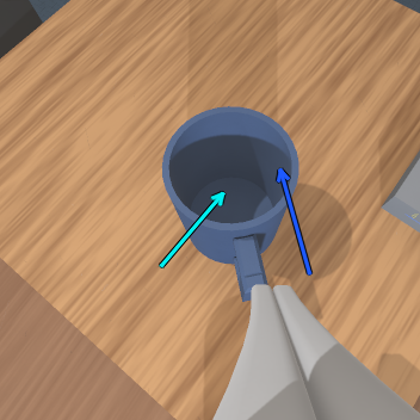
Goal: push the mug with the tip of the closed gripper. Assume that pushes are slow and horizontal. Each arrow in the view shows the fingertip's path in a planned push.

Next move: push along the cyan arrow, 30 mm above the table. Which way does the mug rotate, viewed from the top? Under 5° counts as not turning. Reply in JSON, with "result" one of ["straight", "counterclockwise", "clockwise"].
{"result": "clockwise"}
